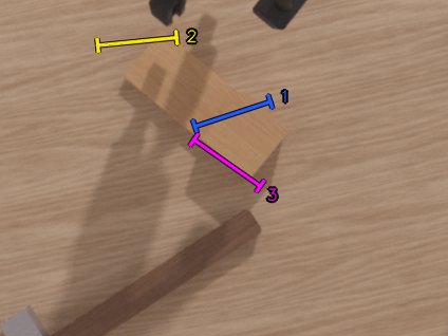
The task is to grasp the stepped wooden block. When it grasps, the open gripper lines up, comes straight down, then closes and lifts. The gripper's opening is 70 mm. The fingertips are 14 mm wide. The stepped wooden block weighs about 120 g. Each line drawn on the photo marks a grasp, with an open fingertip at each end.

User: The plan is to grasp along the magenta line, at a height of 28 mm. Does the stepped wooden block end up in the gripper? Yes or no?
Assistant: Yes
